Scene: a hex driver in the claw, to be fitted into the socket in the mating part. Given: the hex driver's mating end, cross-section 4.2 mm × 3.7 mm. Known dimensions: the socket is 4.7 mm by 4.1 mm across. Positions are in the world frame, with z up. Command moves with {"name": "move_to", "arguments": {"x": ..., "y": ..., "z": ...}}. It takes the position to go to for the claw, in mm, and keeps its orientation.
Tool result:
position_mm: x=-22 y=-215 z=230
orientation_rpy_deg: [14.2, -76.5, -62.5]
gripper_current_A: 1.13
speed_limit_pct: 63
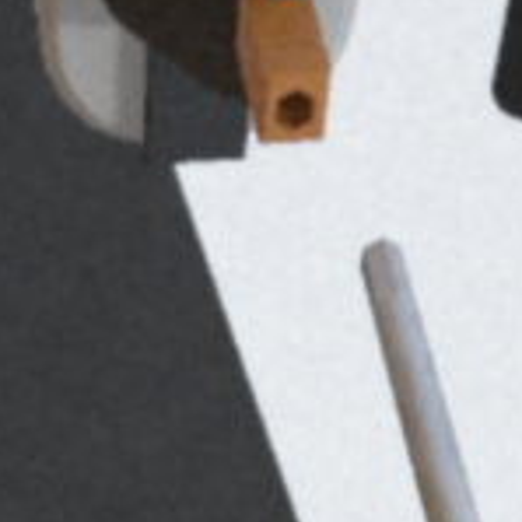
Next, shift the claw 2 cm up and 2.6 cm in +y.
{"name": "move_to", "arguments": {"x": -22, "y": -189, "z": 250}}
